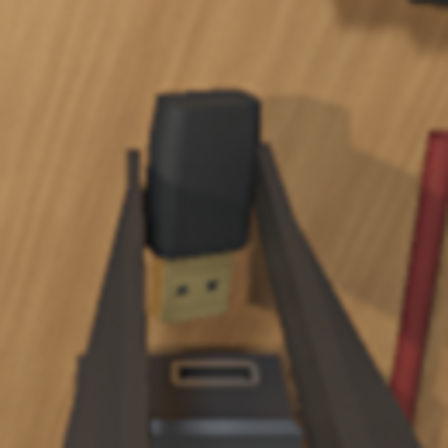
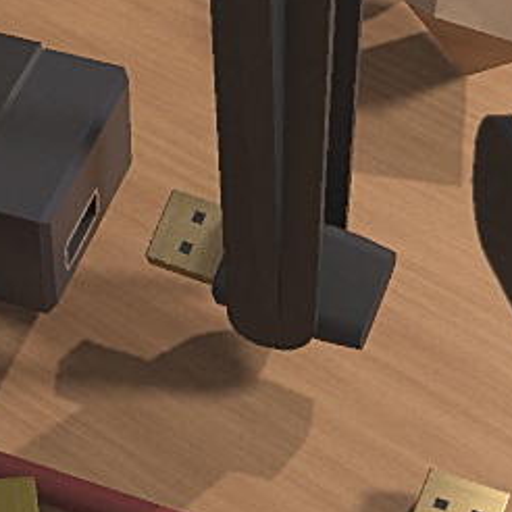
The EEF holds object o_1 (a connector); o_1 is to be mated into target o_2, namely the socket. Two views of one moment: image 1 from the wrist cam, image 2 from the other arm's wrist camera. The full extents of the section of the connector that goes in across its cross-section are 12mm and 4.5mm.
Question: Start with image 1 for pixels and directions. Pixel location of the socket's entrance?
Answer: (214, 373)

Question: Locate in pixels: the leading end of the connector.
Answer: (187, 313)

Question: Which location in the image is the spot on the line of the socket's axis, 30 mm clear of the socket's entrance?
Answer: (222, 208)

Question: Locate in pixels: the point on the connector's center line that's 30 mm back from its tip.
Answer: (204, 136)

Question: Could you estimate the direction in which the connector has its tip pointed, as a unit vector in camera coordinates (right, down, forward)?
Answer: [-0.07, 0.92, 0.39]

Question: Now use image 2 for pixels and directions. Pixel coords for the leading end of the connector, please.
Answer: (160, 225)

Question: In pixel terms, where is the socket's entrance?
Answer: (82, 229)

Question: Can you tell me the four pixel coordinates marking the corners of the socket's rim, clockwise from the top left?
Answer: (95, 191), (96, 212), (68, 266), (66, 246)

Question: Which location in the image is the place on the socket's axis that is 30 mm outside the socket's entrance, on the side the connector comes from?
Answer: (263, 278)

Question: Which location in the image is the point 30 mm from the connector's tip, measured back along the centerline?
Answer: (341, 288)

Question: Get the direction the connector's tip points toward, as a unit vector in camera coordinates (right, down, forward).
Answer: [-0.89, -0.32, 0.32]

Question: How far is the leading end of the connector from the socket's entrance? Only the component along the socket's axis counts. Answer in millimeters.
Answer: 11.5 mm

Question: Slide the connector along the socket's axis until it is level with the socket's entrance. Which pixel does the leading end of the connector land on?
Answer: (93, 207)

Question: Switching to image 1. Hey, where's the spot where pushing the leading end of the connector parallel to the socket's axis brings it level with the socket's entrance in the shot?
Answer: (185, 373)

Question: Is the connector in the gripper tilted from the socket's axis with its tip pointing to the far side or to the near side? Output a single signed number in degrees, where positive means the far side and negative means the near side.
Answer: -2

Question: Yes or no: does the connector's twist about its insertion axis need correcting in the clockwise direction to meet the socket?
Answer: Yes

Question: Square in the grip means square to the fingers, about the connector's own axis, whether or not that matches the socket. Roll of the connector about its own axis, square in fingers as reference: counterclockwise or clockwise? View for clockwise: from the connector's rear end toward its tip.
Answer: counterclockwise

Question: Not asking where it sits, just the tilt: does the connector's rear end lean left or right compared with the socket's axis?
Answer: right

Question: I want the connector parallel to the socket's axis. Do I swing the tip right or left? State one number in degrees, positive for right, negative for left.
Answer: 3

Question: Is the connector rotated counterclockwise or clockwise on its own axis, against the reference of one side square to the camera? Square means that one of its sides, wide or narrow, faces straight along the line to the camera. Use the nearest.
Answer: counterclockwise

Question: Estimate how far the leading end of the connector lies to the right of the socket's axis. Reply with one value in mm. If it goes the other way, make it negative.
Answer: -4.8

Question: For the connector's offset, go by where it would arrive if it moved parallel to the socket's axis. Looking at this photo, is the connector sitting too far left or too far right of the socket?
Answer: It's sitting too far left.
